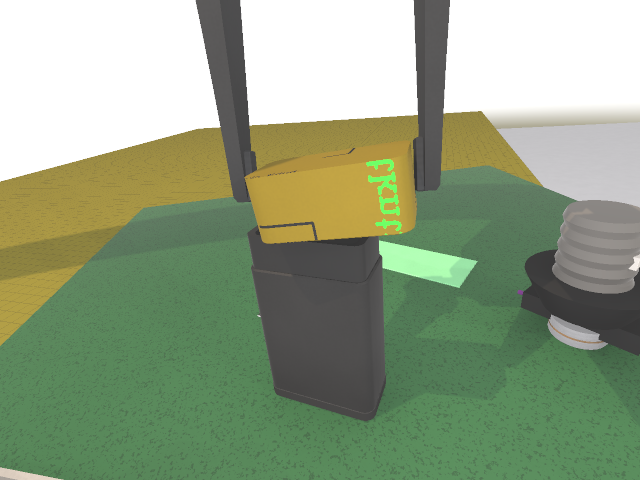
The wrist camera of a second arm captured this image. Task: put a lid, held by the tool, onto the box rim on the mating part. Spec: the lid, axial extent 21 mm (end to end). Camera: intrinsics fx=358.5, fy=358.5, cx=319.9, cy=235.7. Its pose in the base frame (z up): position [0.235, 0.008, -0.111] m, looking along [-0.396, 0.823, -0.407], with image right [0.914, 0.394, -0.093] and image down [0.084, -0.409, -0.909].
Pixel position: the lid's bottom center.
(339, 223)
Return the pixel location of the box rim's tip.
(312, 227)
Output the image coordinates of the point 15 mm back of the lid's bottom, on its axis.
(331, 178)
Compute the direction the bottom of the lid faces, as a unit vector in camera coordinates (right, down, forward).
[0.20, 0.91, 0.36]
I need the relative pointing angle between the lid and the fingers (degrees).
14
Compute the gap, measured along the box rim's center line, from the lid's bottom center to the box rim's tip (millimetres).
5.6
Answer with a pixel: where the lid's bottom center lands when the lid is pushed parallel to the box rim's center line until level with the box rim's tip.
(341, 238)
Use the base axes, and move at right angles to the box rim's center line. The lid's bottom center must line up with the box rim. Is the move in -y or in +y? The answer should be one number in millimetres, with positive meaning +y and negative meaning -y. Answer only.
6.9
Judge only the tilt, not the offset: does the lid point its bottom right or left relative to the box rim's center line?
right
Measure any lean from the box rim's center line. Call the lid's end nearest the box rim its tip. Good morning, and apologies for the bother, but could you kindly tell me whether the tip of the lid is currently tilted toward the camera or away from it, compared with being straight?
Toward
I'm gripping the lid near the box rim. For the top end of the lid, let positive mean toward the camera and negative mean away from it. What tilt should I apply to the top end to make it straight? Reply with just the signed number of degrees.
3
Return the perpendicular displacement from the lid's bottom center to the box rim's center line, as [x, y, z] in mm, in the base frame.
[-13.7, 6.9, 0.0]
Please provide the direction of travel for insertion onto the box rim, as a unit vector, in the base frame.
[0.00, 0.00, -1.00]
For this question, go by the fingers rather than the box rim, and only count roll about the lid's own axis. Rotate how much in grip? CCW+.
+11°
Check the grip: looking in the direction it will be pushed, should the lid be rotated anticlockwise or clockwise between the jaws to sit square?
It should be rotated anticlockwise between the jaws.
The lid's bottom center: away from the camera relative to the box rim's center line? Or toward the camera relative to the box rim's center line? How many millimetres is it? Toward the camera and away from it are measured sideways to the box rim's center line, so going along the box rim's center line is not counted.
11.9 mm toward
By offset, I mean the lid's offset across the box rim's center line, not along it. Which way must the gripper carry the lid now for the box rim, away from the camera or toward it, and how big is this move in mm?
Away from the camera, 11.9 mm.
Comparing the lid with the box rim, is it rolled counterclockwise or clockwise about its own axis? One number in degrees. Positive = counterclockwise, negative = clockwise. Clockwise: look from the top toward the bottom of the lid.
8
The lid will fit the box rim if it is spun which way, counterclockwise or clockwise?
clockwise
